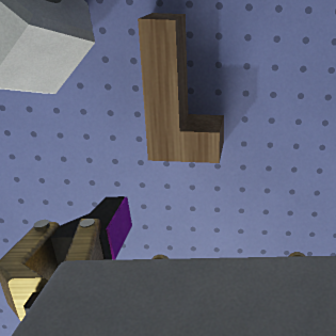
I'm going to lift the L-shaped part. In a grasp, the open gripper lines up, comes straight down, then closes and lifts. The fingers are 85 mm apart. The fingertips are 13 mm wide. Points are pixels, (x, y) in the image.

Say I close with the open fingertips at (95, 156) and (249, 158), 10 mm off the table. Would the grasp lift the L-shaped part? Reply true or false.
false
